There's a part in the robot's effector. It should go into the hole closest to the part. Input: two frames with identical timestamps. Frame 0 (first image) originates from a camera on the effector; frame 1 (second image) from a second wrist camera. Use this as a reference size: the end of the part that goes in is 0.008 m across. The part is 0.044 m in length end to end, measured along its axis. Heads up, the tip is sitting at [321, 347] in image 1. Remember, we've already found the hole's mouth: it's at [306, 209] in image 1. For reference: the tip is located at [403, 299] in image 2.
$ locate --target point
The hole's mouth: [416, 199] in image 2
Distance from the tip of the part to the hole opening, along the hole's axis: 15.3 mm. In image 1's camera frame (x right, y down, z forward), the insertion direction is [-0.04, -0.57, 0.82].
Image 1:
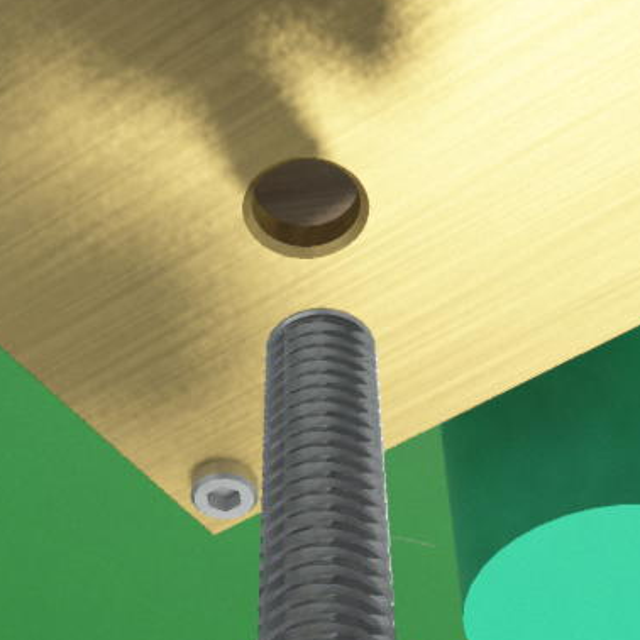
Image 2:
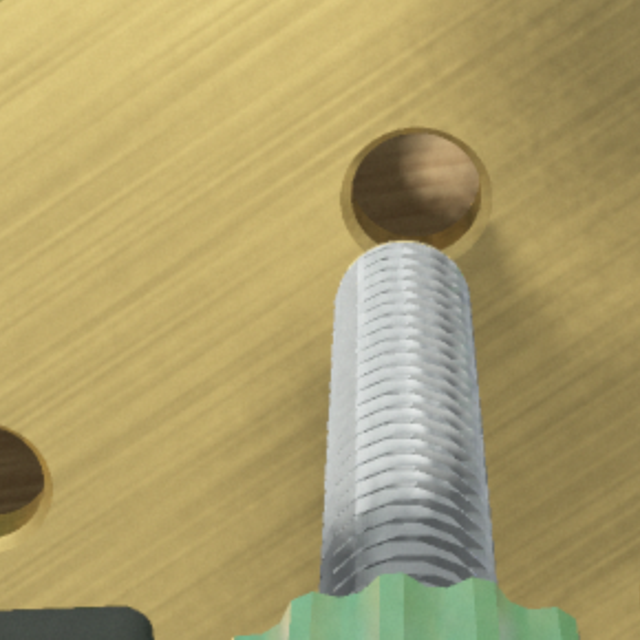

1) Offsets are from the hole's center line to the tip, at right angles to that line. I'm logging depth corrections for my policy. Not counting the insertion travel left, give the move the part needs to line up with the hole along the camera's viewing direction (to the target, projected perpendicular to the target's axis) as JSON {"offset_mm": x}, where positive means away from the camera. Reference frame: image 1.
{"offset_mm": -0.7}
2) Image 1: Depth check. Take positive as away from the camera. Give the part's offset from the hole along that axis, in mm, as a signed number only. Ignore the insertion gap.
+0.7
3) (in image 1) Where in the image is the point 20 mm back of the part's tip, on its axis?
[325, 578]
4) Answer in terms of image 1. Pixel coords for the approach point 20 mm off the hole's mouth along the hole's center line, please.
[307, 387]
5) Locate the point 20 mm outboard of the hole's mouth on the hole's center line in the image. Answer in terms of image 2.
[421, 351]
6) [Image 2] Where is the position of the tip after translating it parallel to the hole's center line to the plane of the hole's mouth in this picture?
[401, 189]
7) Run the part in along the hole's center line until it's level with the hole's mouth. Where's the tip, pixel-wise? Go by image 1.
[318, 216]
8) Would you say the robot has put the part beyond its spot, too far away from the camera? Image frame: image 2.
No
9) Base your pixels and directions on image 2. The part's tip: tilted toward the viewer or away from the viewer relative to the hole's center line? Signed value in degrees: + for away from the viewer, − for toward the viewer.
-0.7
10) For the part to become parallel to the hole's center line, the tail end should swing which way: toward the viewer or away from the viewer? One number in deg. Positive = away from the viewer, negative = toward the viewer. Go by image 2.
-0.7
